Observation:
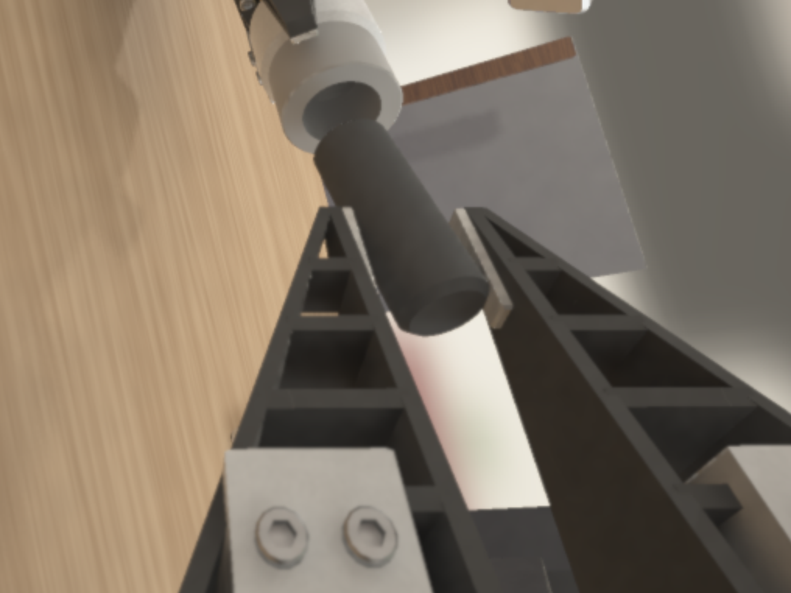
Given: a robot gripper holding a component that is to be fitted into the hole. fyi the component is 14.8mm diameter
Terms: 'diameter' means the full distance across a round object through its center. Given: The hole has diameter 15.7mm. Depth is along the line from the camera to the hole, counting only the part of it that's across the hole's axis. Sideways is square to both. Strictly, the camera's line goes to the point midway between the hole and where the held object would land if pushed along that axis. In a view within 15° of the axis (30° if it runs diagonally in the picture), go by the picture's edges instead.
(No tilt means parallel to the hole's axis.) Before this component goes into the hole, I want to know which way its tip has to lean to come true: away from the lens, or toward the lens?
Away from the lens
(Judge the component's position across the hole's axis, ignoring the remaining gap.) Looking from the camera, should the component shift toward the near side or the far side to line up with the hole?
Near side
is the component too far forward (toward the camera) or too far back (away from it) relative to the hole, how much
too far back, 1.9 mm
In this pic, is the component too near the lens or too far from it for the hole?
Too far
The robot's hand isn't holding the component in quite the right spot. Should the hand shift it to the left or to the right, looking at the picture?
It should shift it to the right.
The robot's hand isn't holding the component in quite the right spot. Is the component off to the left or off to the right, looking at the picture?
It's off to the left.
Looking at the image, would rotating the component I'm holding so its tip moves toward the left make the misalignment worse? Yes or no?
Yes
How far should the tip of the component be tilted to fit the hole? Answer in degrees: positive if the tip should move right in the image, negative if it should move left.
+7°
